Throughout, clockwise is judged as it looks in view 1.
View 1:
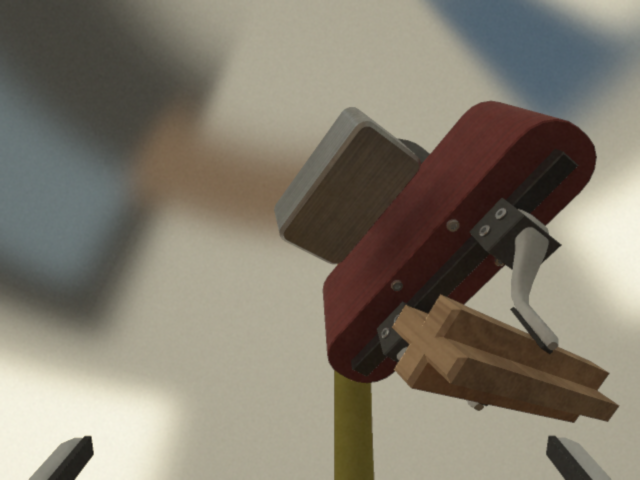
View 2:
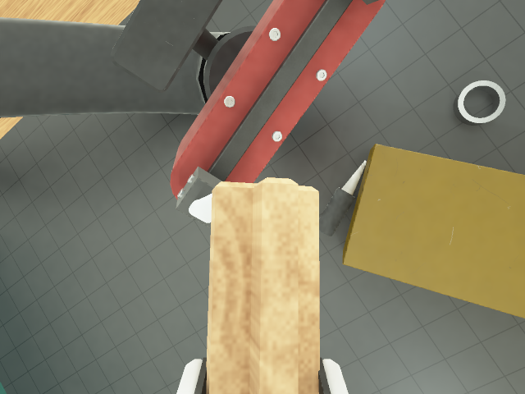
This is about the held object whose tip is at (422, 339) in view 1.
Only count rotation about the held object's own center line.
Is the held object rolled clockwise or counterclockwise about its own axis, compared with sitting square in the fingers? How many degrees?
counterclockwise, 15°
